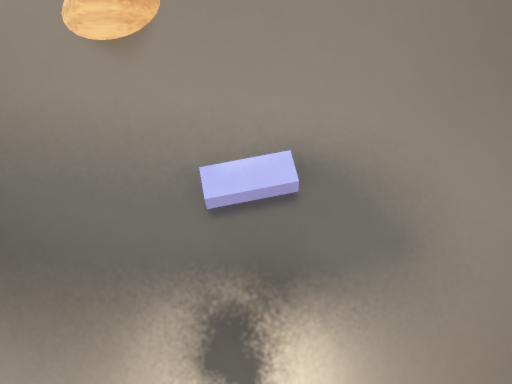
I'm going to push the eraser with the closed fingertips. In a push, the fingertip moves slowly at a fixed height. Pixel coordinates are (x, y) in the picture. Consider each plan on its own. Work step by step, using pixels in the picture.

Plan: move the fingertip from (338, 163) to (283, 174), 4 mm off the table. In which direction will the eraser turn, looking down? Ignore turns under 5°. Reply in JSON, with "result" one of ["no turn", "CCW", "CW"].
Center of mass: (249, 179)
The line of the push goes through the center of mass.
That leaves almost no lever to turn it.
Answer: {"result": "no turn"}

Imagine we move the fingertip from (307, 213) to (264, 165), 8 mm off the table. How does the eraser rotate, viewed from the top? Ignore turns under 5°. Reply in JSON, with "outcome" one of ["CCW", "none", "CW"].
Center of mass: (249, 179)
Looking along the push, its line passes 12 mm right of the center of mass.
Pushing on the right turns it counterclockwise.
Answer: {"outcome": "CCW"}

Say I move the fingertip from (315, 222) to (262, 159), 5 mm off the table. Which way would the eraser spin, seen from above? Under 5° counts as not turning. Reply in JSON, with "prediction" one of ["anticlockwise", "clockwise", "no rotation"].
Center of mass: (249, 179)
Looking along the push, its line passes 15 mm right of the center of mass.
Pushing on the right turns it counterclockwise.
Answer: {"prediction": "anticlockwise"}

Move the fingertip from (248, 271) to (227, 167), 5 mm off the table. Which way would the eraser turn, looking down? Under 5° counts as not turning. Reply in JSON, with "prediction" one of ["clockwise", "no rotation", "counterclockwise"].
Center of mass: (249, 179)
Looking along the push, its line passes 11 mm left of the center of mass.
Pushing on the left turns it clockwise.
Answer: {"prediction": "clockwise"}

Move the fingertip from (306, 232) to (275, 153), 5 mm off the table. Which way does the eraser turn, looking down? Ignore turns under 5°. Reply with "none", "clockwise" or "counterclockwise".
Center of mass: (249, 179)
Looking along the push, its line passes 21 mm right of the center of mass.
Pushing on the right turns it counterclockwise.
Answer: counterclockwise

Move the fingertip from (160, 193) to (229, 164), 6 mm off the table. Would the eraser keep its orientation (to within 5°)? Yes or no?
Center of mass: (249, 179)
Looking along the push, its line passes 15 mm left of the center of mass.
Pushing on the left turns it clockwise.
Answer: No

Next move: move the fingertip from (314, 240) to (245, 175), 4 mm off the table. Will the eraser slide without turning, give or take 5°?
Center of mass: (249, 179)
Looking along the push, its line passes 1 mm right of the center of mass.
The fingertip meets that side 31° from head-on, so it slides along it, and the force ends up right of the center of mass.
That turns it counterclockwise.
Answer: No

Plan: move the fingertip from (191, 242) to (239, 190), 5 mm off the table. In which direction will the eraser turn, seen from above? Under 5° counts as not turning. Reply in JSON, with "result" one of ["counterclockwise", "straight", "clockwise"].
Center of mass: (249, 179)
The line of the push goes through the center of mass.
The fingertip meets that side 50° from head-on, so it slides along it, and the force ends up left of the center of mass.
That turns it clockwise.
Answer: {"result": "clockwise"}
